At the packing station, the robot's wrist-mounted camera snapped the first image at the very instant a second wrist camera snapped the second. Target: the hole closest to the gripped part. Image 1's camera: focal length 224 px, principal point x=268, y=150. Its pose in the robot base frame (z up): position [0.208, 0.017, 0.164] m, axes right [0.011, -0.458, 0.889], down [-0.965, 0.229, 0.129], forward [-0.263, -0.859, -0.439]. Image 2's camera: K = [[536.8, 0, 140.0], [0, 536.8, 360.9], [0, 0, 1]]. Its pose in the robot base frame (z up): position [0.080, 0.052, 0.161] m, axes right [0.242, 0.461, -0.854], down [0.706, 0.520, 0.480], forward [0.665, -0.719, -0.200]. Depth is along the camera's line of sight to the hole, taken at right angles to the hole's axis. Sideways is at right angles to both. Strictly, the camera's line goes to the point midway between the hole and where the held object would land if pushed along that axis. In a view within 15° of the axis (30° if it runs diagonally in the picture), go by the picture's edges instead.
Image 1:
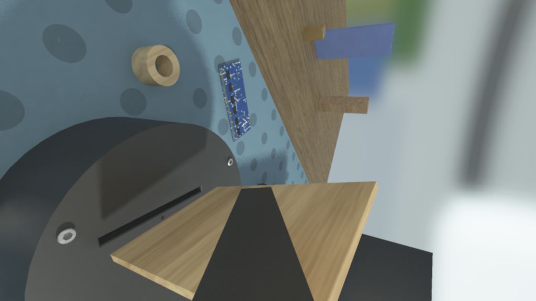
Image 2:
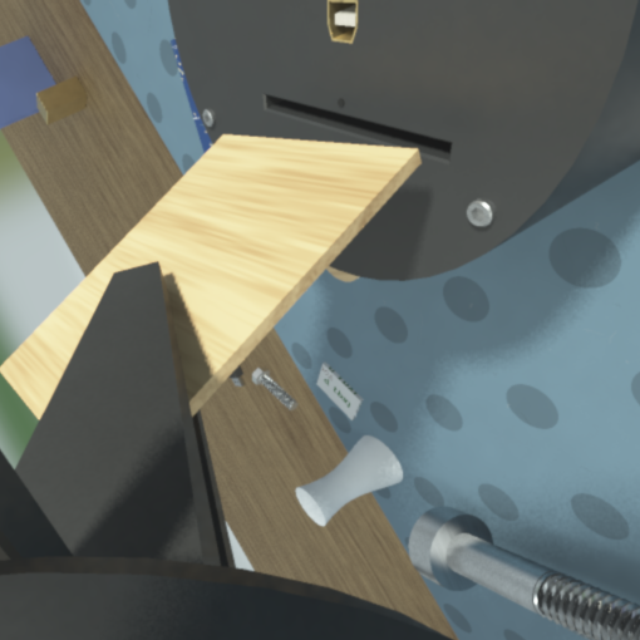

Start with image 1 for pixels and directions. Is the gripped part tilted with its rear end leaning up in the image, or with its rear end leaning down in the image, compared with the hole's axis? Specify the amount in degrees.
7° up
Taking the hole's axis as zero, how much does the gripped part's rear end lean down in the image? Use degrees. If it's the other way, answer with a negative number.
-7
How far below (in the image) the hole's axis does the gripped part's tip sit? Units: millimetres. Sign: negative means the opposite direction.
0.9
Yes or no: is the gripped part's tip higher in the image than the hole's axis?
no
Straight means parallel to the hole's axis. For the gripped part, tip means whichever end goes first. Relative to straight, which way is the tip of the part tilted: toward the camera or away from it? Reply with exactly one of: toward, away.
away
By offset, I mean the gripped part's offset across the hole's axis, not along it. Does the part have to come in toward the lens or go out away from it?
out
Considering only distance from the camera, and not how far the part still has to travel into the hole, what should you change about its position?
Move it farther from the camera
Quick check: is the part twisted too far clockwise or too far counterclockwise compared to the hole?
counterclockwise
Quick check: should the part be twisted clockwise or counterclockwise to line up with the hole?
clockwise
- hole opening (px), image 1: x=161, y=209
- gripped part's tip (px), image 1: x=175, y=216
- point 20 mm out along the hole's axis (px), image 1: x=187, y=219
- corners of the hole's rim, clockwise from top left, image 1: x=98, y=238, x=201, y=186, x=201, y=191, x=100, y=245
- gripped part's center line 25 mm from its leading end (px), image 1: x=203, y=219
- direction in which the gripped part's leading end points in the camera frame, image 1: [-0.78, 0.12, 0.61]
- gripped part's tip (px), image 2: x=306, y=145
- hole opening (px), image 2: x=341, y=123
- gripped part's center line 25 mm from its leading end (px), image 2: x=241, y=215
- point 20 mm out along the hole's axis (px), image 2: x=279, y=154
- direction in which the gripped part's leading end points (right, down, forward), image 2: [0.68, -0.73, 0.10]
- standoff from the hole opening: 13.0 mm
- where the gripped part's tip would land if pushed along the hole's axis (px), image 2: x=345, y=125
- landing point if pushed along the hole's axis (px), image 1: x=159, y=210
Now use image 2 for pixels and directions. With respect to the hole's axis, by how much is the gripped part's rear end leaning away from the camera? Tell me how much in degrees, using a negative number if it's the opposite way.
1
